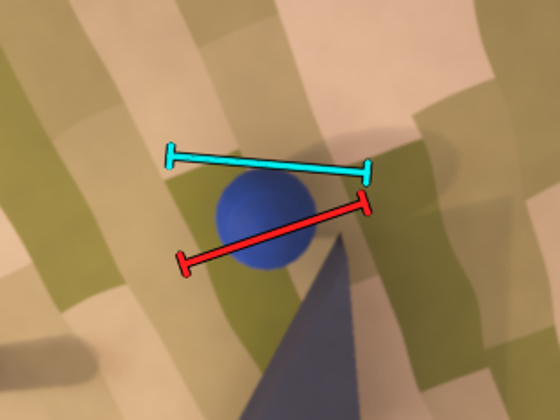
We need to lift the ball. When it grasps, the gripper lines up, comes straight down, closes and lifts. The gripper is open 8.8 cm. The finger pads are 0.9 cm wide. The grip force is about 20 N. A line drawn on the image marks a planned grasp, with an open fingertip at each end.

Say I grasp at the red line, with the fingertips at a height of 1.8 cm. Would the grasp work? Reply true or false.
true
